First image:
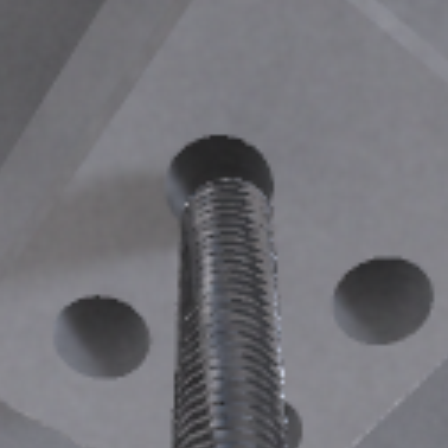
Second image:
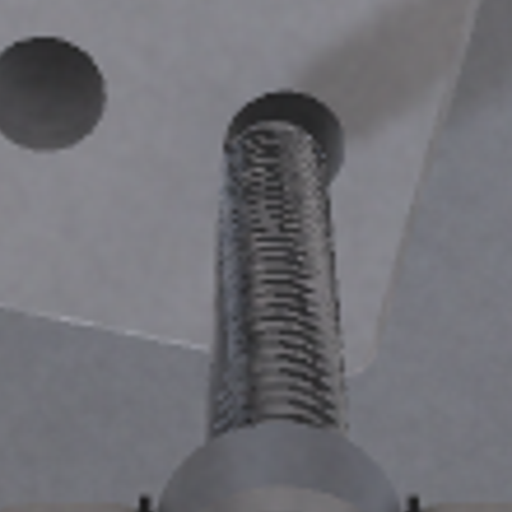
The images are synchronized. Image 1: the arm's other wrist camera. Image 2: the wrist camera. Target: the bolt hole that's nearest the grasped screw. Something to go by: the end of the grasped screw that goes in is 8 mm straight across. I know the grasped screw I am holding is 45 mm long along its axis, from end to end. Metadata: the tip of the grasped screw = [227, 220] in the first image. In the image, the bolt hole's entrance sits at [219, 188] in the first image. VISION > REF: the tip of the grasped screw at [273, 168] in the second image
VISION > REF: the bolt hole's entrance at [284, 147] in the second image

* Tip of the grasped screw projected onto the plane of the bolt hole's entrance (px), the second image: [272, 143]
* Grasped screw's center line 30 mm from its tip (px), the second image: [277, 412]
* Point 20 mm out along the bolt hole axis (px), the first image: [217, 320]
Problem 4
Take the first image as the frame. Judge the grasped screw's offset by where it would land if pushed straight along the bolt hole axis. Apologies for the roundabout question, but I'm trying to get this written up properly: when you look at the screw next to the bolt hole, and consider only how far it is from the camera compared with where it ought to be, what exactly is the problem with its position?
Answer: It's too far from the camera
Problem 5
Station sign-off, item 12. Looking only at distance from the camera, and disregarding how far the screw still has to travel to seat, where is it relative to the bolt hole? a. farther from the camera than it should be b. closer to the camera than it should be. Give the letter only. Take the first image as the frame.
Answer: a
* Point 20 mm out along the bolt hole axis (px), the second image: [290, 283]
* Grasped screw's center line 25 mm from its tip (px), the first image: [229, 403]
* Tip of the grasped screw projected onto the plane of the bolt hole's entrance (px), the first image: [227, 195]
